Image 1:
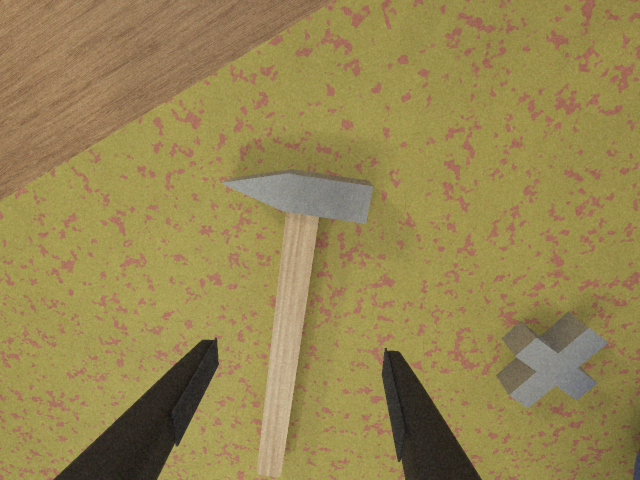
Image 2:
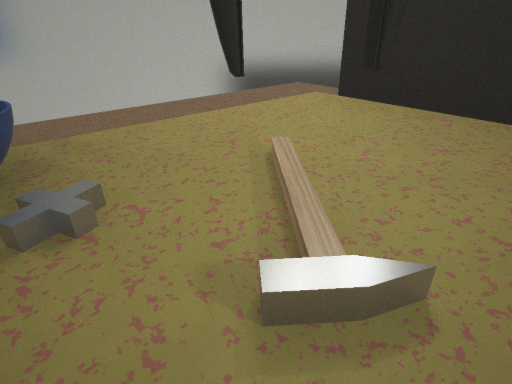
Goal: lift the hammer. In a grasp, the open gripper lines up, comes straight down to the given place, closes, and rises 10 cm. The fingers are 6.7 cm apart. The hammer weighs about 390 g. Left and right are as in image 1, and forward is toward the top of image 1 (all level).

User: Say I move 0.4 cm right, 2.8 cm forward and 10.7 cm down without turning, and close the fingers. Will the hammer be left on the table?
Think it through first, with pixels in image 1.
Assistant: Open fingertips: (272, 219) and (370, 223)
Their height above the table: 1.0 cm
Way in: clear.
The fingers overlap it by 1.4 cm from their tips.
Width at the pads: 5.3 cm
Once gripped, the pads press on it about 5° from head-on.
Weight: about 390 g
Center of mass: (306, 220), 1.3 cm horizontally from the middle of where it's gripped
The pads can hold that.
Answer: No

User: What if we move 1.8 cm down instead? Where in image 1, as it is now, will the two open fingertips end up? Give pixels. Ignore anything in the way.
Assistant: (232, 326) and (378, 335)

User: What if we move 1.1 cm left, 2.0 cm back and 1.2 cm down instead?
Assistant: (207, 371) and (352, 380)
